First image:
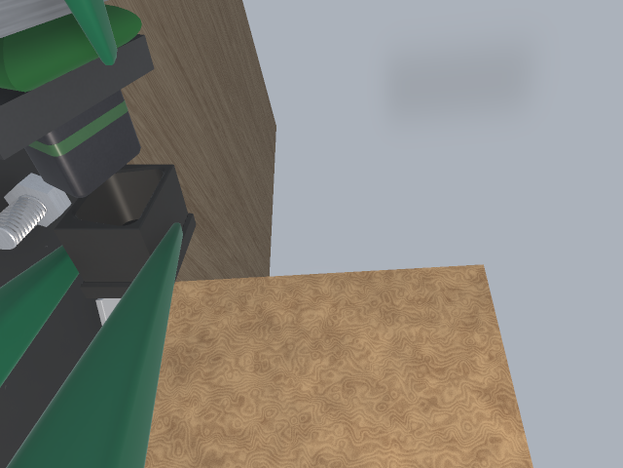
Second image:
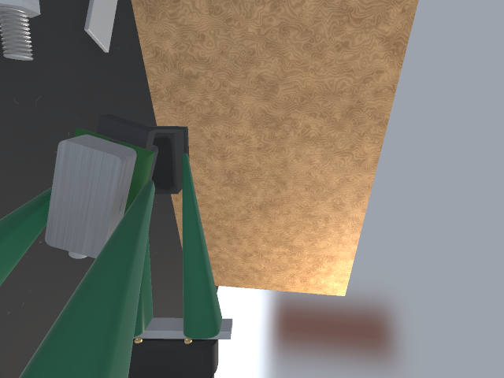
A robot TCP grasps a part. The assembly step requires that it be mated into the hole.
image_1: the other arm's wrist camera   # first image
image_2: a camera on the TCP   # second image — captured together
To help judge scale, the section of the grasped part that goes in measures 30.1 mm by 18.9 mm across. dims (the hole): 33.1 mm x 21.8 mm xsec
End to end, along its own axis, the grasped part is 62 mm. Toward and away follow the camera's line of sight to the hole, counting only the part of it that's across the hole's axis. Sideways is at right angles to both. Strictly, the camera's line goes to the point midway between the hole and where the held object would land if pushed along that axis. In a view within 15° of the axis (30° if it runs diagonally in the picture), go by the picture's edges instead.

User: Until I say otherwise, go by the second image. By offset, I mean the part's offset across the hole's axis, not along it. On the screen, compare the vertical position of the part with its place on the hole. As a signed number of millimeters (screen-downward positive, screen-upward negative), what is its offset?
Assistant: -4 mm
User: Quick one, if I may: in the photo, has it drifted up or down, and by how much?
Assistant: Up, 4 mm
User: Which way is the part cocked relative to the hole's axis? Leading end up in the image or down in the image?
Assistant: up
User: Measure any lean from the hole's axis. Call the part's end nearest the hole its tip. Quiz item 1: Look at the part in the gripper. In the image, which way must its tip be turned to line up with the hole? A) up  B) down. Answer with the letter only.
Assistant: B
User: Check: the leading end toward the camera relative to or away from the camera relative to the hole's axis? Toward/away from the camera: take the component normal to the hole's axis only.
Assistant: away
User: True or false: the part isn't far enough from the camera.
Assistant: False
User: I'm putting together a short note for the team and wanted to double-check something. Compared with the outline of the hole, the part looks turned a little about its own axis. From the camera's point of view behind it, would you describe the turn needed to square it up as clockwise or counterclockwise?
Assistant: Counterclockwise
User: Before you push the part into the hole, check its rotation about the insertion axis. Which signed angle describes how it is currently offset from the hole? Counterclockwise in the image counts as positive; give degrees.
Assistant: -18°
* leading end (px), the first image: (92, 168)
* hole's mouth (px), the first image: (119, 193)
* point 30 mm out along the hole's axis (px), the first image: (84, 109)
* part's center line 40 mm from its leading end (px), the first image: (31, 38)
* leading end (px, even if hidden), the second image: (138, 165)
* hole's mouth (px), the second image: (153, 164)
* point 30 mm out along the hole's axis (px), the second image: (135, 175)
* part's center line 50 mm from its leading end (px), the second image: (96, 193)
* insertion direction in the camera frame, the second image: [0.00, -0.27, 0.96]
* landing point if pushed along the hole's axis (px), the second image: (143, 162)
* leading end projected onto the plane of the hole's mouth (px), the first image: (103, 191)
